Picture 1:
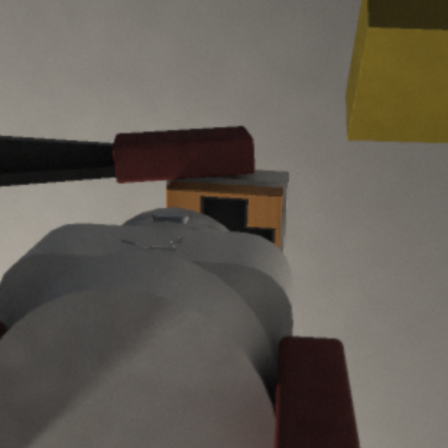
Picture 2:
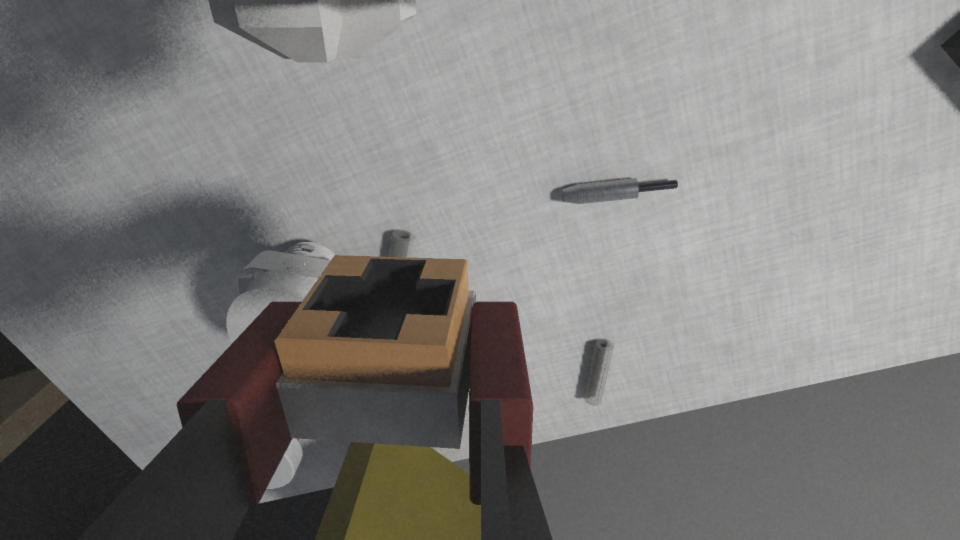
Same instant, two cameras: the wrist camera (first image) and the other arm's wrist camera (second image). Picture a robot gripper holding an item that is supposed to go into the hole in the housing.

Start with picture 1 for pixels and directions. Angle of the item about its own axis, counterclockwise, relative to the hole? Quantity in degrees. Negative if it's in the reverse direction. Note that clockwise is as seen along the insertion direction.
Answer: 0
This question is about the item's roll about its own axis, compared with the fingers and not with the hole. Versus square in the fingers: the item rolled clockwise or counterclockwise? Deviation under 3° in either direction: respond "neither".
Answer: neither
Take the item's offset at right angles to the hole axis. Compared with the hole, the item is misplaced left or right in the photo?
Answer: Left
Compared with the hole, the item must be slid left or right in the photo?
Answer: Right
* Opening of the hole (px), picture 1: (223, 247)
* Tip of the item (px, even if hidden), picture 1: (181, 302)
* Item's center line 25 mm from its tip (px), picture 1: (161, 354)
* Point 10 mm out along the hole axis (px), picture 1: (219, 259)
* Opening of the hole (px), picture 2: (382, 294)
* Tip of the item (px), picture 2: (326, 56)
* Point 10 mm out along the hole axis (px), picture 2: (376, 249)
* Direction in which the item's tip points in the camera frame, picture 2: [0.02, 0.86, 0.52]
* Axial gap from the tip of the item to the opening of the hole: 45 mm
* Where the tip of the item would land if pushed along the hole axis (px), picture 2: (366, 308)
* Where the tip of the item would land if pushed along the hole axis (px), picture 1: (204, 240)
